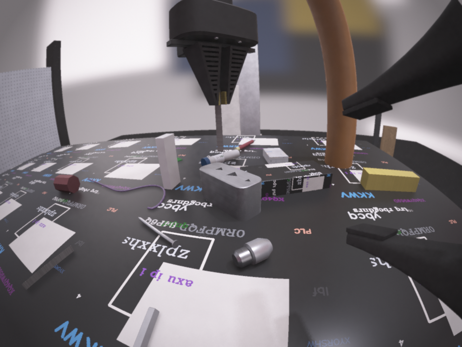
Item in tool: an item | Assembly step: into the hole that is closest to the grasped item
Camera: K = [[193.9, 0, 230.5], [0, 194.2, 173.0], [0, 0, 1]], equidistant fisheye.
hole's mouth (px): (219, 168)
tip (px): (221, 151)
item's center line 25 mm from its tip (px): (220, 132)
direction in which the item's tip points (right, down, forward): [0.05, 0.96, 0.29]
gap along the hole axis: 22.9 mm
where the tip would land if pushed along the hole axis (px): (222, 168)

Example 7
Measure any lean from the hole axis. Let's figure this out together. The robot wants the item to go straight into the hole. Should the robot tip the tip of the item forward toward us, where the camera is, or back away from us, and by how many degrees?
Back away from us, 6 degrees.

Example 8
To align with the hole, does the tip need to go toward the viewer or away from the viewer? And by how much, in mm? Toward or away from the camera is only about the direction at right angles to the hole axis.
Hard to tell from this view: probably between 10.0 mm toward and 6.0 mm away. I'd look again from closer, or from another side.

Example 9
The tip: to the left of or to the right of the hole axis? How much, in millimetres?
right, 3.4 mm

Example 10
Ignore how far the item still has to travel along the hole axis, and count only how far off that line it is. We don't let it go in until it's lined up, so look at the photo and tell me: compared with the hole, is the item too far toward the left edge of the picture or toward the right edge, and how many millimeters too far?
Toward the right edge, 3.4 mm

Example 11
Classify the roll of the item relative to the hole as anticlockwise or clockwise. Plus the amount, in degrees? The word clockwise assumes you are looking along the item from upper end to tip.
Unclear from this view: somewhere between 46° clockwise and 24° anticlockwise. A closer look or another angle would help.
